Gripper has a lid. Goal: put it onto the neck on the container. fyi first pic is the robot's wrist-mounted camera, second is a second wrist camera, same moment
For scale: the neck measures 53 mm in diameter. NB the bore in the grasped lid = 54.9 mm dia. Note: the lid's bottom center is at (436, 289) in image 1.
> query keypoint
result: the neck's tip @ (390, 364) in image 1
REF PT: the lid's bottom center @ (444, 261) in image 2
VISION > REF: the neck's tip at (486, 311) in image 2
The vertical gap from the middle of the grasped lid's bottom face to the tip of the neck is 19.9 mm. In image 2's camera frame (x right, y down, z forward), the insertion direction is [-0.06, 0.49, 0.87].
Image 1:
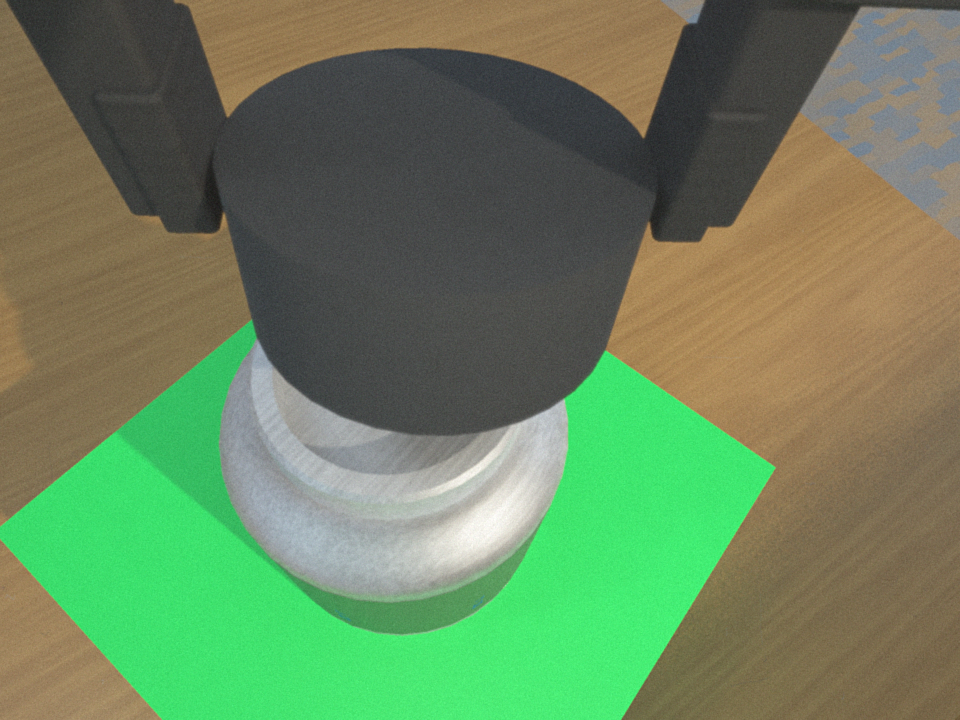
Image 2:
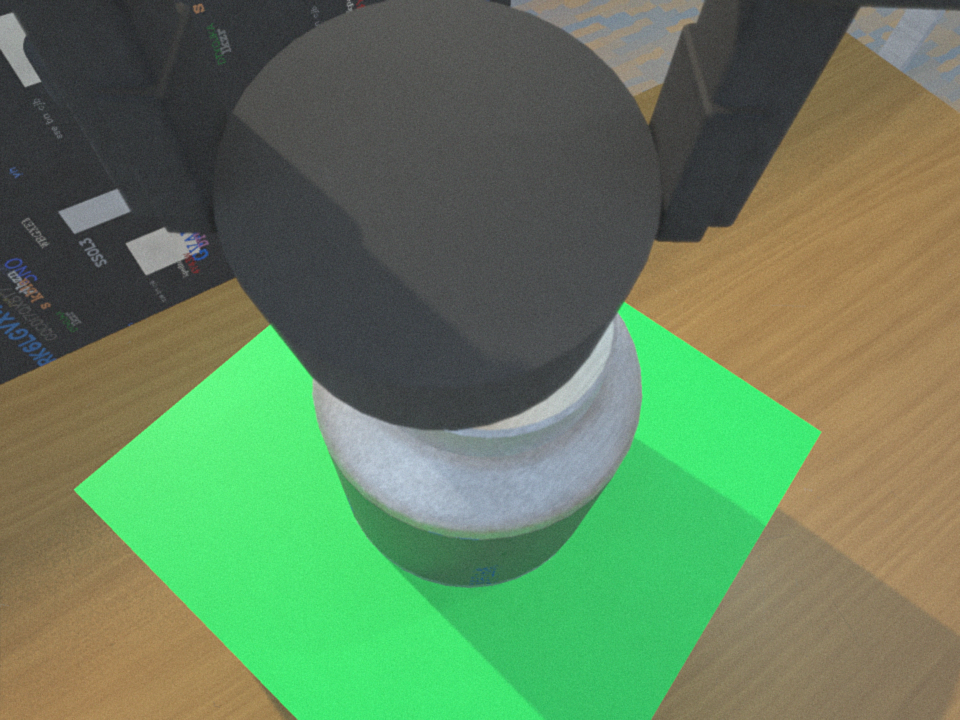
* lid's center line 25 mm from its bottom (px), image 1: (441, 154)
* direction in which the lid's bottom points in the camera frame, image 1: [-0.08, 0.65, 0.75]
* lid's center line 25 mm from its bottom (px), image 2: (440, 178)
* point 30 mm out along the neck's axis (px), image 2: (498, 207)
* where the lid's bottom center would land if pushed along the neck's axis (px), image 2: (443, 324)
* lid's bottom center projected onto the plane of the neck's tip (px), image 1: (436, 350)
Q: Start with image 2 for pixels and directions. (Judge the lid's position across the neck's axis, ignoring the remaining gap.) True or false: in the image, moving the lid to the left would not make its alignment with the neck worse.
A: False
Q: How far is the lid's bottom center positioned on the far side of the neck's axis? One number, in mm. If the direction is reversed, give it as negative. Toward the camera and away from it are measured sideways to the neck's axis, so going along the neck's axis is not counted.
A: -4
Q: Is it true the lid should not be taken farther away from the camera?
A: No
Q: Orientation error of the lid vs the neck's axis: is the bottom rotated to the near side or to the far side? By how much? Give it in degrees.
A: far side, 11.9 degrees
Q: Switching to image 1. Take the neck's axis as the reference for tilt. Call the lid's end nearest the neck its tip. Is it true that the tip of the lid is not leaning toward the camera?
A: No
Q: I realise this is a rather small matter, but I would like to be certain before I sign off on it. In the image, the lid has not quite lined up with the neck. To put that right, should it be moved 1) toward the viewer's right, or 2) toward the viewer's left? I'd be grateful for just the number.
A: 2
